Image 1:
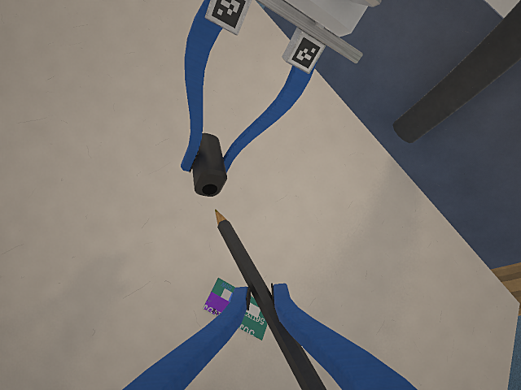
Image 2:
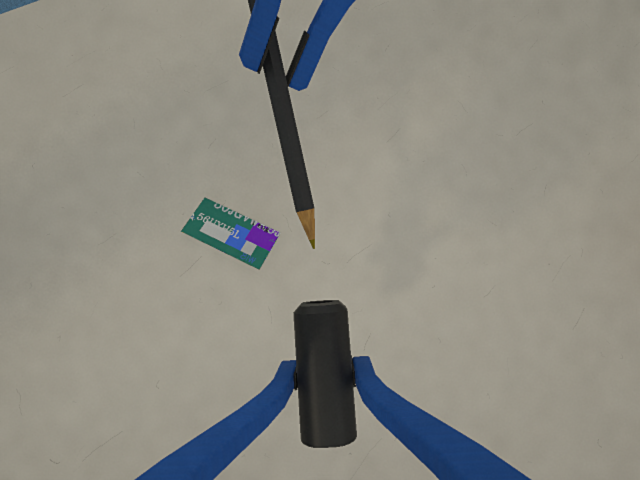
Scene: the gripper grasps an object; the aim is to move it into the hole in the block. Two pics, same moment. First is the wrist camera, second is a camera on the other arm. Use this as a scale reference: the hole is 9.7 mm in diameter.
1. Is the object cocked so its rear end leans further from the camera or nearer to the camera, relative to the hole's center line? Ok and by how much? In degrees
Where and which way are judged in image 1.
Nearer, 8°
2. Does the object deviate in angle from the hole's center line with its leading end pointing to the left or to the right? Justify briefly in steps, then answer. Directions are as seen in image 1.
Leading end at (215,209)
50 mm back along its center line: (251,276)
If it were straight, that would be at (228,291)
The difference has a component of 25.0 px to the right
At about 2.18 px/mm, that's 25.0 / 2.18 = 11.5 mm
Its rear end leans asin(11.5 / 50) = 13° that way, so its leading end points to the left
=> Left
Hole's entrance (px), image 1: (209,189)
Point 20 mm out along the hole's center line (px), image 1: (213,213)
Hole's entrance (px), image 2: (319,302)
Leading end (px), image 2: (314,248)
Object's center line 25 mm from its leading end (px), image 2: (297,176)
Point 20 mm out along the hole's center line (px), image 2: (315,244)
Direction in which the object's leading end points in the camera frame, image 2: [0.21, 0.97, 0.12]
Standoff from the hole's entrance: 18.3 mm
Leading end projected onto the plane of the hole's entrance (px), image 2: (317,302)
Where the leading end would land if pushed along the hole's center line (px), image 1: (211,187)
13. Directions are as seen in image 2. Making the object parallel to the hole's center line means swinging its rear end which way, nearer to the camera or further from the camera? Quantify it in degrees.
Further, 13°
